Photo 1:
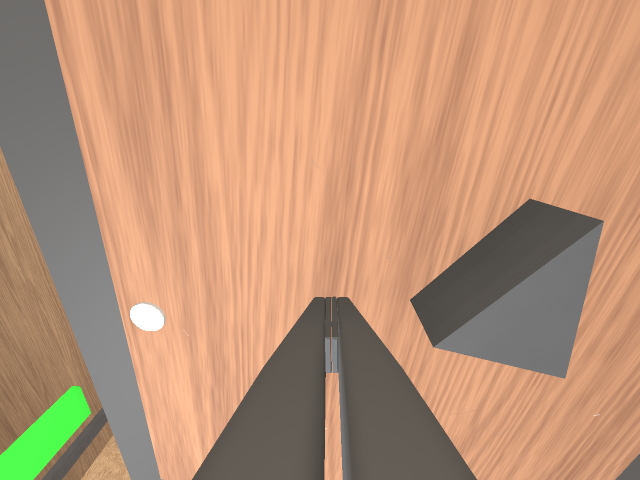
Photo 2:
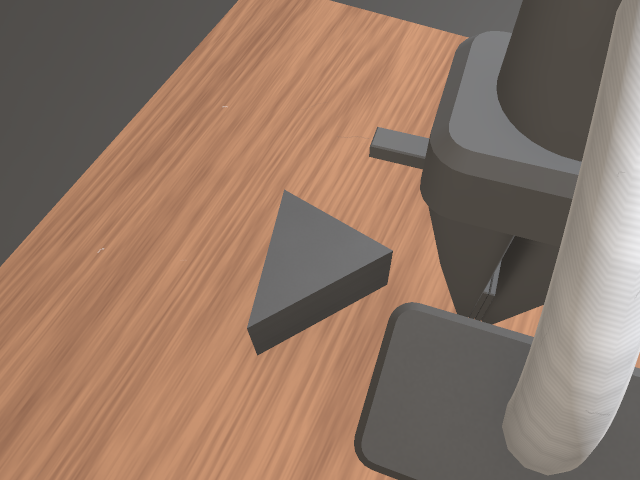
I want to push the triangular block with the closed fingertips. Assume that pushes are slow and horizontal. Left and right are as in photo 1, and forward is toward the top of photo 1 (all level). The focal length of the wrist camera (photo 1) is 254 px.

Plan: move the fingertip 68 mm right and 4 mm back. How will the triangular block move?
It slides, and turns counterclockwise by about 35° (seen from above).
